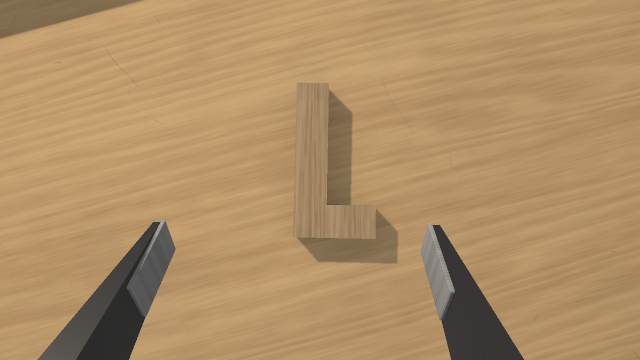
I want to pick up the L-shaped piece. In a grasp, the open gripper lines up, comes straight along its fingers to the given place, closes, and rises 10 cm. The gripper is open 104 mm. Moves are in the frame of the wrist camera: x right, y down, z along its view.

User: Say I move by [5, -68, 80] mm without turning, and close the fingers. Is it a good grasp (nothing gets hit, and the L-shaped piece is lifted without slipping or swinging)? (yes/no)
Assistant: yes

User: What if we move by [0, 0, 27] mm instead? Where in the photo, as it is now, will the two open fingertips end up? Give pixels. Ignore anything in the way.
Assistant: [194, 226] and [407, 228]

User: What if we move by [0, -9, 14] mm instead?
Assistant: [184, 210] and [414, 212]
